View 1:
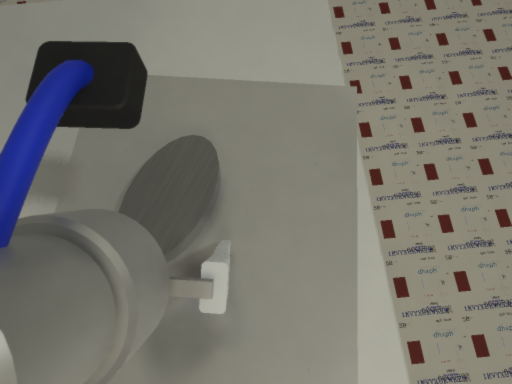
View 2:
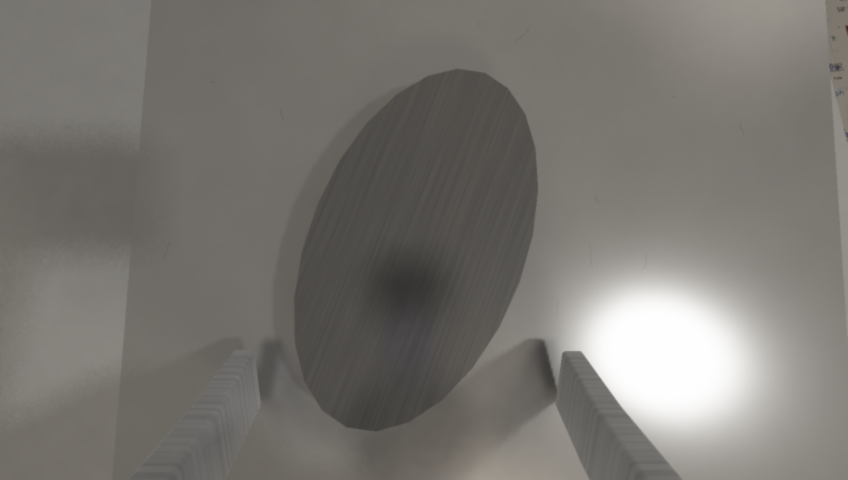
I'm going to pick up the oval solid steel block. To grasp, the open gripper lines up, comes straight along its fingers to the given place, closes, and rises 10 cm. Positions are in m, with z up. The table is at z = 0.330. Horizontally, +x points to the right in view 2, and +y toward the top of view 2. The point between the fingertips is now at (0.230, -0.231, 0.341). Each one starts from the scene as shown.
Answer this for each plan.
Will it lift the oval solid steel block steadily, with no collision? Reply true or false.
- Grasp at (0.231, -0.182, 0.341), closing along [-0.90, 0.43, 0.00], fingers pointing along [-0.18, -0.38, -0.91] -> true
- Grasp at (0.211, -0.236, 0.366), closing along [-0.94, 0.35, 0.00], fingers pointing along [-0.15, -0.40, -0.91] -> false
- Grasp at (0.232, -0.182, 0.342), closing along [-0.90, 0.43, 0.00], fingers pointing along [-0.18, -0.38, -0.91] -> true
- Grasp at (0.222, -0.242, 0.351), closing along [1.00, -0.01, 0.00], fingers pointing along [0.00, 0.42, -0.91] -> false
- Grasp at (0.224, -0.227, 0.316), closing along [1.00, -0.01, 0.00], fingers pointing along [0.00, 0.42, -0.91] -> false
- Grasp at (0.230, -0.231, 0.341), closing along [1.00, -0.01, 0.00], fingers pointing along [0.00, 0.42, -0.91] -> false
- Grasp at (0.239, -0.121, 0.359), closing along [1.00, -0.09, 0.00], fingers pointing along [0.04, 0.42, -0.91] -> false
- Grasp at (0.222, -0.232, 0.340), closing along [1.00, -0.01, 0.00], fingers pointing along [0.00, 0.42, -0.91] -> false
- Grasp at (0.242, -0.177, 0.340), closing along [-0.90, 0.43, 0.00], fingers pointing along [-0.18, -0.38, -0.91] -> true
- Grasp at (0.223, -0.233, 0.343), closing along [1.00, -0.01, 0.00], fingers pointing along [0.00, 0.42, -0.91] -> false
